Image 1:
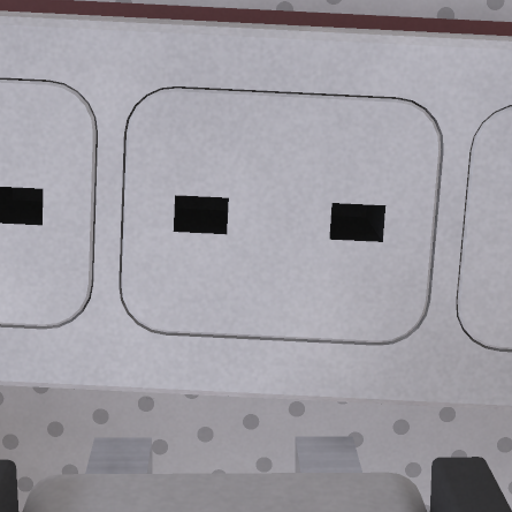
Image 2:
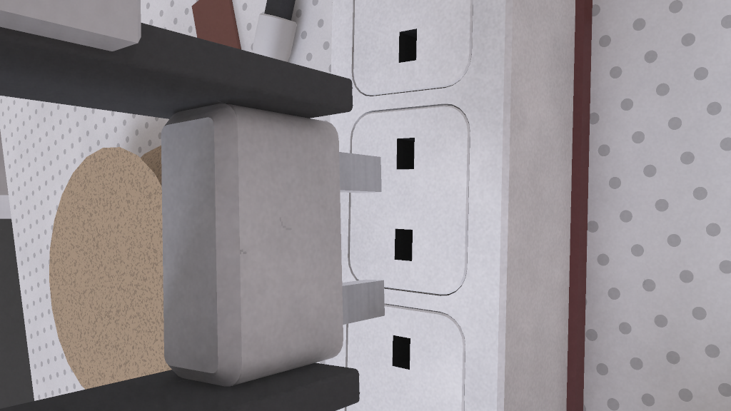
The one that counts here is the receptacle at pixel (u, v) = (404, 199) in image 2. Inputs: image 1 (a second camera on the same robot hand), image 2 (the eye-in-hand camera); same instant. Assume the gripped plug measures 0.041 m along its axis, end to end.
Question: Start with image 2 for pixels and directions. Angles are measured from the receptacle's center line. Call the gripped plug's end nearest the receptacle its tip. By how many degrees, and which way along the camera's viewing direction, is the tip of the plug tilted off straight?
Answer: 3° away from the camera
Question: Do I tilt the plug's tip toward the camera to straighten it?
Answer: Yes.
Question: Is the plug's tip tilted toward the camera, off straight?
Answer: No.
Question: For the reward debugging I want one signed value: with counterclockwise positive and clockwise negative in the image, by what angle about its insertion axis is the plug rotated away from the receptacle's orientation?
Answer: 3°
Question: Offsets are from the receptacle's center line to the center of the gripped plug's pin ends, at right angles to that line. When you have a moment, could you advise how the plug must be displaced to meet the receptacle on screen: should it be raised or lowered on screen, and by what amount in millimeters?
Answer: Raised, 7.6 mm
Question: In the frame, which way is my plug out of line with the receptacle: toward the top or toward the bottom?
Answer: bottom
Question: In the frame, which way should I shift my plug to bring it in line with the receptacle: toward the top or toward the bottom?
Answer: top
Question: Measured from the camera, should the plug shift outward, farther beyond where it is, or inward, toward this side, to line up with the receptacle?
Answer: Outward
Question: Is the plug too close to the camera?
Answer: Yes.
